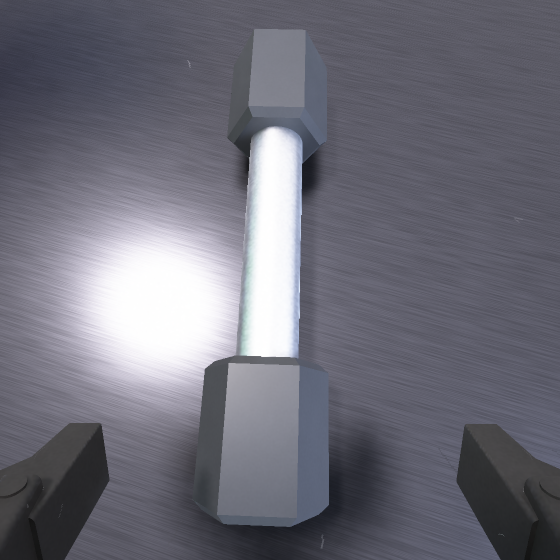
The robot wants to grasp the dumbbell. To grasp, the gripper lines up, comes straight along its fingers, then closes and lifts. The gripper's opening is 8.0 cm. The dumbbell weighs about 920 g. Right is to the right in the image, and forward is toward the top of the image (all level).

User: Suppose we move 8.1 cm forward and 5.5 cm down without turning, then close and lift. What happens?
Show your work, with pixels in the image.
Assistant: Open fingertips: (188, 234) and (376, 234)
Their height above the table: 2.0 cm
Way in: clear.
The fingers overlap it by 2.0 cm from their tips.
Width at the pads: 2.3 cm
Once gripped, the pads press on it head-on.
Weight: about 920 g
Center of mass: (272, 242)
The pads can hold that.
Answer: It's held firmly, and lifts cleanly.

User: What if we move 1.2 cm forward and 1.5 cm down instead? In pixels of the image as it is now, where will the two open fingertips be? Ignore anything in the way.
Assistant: (136, 398) and (429, 399)
